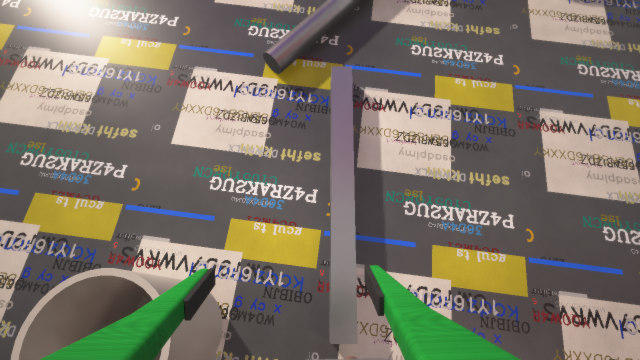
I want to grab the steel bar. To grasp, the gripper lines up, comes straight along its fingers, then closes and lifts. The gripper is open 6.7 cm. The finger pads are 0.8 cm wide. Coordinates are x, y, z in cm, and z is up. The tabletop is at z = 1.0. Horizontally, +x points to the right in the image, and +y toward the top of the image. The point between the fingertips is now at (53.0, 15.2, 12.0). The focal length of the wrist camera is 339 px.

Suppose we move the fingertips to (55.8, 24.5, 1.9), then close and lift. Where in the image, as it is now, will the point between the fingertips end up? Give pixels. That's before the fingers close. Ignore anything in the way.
(334, 165)

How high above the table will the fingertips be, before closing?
0.9 cm

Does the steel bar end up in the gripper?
Yes.

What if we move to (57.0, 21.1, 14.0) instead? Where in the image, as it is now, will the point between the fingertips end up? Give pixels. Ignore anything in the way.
(378, 137)

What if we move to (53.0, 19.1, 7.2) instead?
(296, 214)
